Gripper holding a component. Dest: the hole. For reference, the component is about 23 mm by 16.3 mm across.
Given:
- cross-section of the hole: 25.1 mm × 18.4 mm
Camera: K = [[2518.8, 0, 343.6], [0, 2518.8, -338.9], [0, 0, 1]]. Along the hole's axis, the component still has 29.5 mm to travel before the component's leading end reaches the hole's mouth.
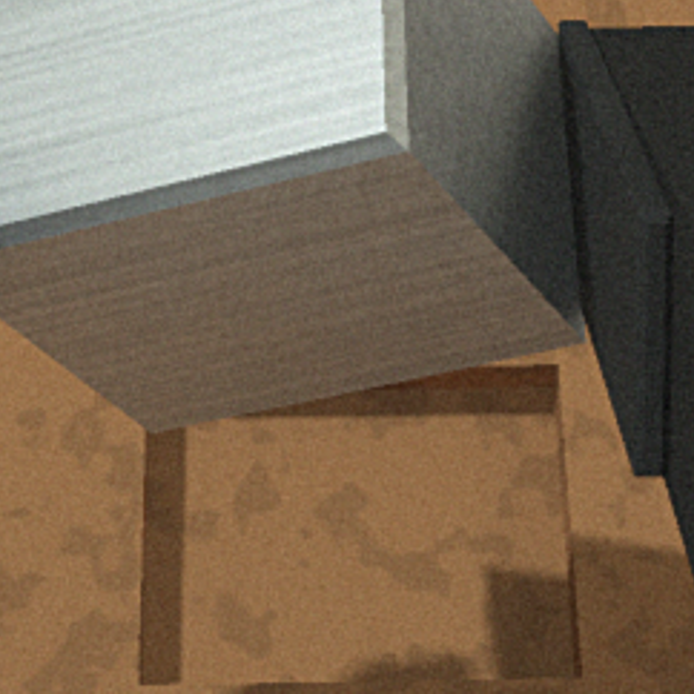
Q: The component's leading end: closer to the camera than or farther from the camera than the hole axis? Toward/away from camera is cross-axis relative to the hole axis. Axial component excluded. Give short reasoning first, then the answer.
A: Leading end at (365, 240), hole at (356, 518)
Gap along the axis ≈ 29.5 mm
Pushed straight in, it lands at (351, 452)
Its miss has a component of 65.7 px farther from the camera
Scale that way ≈ 16.76 px/mm
Offset = 65.7 / 16.76 = 3.9 mm
Answer: Farther
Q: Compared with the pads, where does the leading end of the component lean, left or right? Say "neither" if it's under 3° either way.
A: Right
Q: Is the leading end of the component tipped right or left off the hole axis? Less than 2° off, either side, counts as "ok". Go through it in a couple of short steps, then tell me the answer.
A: Leading end at (365, 240)
20 mm back along its center line: (178, 54)
If it were straight, that would be at (377, 45)
The difference has a component of 200.1 px left
At about 22.51 px/mm, that's 200.1 / 22.51 = 8.9 mm
Its rear end leans asin(8.9 / 20) = 26° that way, so its leading end points right
Answer: Right
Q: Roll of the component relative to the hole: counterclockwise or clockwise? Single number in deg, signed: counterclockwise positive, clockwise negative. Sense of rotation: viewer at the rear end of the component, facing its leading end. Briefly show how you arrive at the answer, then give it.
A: Across its leading end, its midline runs from (175, 283) to (565, 194)
Matched to the hole, that would run from (175, 283) to (565, 194)
So it's rolled about 0°
Answer: 0
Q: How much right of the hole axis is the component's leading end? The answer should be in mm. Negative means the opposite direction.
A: -0.6
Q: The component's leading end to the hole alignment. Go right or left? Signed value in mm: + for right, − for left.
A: 0.6
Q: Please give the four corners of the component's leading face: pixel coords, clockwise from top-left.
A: (179, 154), (555, 62), (576, 337), (171, 422)
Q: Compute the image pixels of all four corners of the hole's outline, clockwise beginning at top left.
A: (146, 369), (558, 364), (582, 678), (138, 685)
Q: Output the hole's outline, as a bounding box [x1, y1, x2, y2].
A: [138, 364, 582, 685]
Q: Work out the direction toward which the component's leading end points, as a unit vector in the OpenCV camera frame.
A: [0.42, 0.58, 0.70]
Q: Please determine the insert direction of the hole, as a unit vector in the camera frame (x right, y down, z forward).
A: [-0.02, 0.61, 0.79]
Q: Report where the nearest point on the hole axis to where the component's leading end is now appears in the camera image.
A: (372, 314)
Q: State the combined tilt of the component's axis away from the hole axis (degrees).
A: 26
